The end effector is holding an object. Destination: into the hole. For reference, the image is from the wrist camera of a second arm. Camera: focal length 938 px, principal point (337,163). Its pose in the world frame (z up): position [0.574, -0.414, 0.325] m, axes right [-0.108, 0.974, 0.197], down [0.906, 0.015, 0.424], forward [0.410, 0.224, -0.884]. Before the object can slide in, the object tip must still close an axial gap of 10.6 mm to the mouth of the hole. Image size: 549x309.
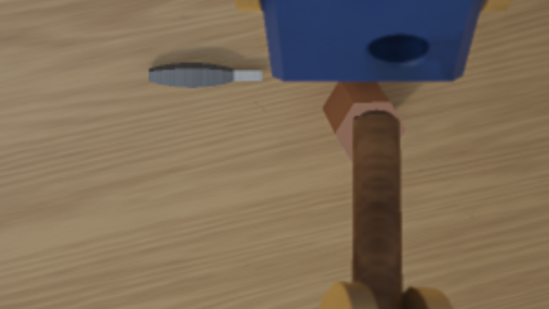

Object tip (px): (376,116)
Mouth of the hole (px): (398,51)
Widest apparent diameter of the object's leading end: 32 px
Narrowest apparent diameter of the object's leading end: 13 px
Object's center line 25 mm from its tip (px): (377,298)
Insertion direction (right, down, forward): [0.00, -0.93, 0.38]
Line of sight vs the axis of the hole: 61°
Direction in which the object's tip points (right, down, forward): [0.01, -0.93, 0.36]
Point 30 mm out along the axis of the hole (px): (404,256)
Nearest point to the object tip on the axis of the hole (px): (400,120)
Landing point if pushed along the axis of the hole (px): (375,47)
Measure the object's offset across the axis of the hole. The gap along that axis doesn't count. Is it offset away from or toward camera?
Toward
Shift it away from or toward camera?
Away
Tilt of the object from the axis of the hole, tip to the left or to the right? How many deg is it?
Right, 1°
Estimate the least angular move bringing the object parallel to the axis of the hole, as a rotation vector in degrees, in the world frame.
[0, -1, 0]
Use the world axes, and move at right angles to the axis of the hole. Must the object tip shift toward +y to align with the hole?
Yes
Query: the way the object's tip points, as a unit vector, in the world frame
[-0.70, 0.08, -0.71]
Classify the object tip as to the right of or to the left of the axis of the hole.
Left
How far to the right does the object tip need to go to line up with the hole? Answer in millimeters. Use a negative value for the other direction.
3.3
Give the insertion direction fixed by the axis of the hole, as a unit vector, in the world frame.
[-0.68, 0.07, -0.73]
